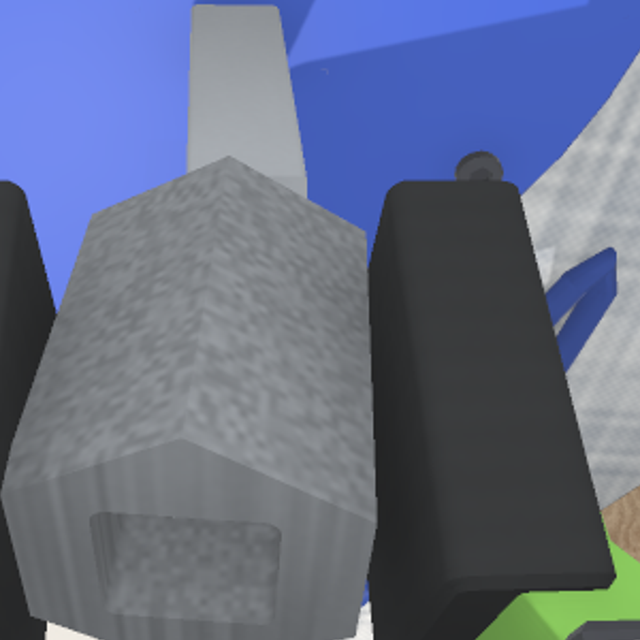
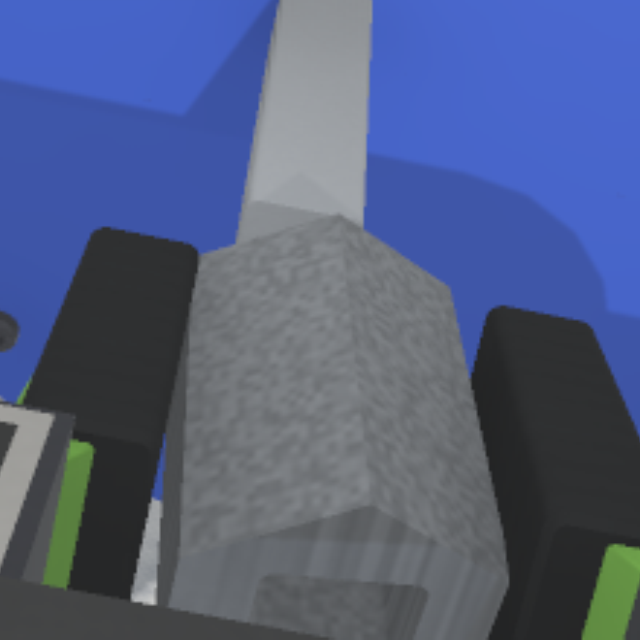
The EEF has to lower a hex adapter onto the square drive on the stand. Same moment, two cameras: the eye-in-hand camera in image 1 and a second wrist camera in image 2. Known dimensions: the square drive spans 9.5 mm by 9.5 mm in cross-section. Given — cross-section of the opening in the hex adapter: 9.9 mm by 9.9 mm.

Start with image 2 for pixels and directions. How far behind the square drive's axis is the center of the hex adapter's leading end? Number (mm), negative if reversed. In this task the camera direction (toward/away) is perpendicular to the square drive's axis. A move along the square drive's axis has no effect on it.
+0.3
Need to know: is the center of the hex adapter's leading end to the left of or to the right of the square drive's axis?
Right
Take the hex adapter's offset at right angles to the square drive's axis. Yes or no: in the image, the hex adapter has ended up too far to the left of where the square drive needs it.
No
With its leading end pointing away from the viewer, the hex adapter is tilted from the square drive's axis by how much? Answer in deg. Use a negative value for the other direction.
+1
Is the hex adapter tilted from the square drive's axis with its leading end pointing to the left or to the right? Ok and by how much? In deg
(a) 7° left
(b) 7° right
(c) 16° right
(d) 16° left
a
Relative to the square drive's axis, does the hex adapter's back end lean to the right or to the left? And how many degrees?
Right, 7°
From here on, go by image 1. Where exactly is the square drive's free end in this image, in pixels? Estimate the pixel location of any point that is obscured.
(246, 226)
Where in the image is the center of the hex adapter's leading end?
(228, 280)
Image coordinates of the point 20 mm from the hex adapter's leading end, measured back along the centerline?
(196, 503)
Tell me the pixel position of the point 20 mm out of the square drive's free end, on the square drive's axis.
(257, 405)
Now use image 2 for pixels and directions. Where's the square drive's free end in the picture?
(295, 254)
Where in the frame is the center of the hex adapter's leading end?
(308, 325)
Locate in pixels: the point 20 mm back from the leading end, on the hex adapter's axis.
(324, 566)
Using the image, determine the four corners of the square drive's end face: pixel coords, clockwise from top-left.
(247, 198), (365, 221), (340, 308), (227, 286)
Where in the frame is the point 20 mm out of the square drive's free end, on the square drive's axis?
(272, 465)
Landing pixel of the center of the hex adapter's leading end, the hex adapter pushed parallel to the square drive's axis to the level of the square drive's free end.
(314, 259)
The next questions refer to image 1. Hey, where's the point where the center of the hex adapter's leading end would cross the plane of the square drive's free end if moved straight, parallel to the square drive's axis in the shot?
(226, 225)
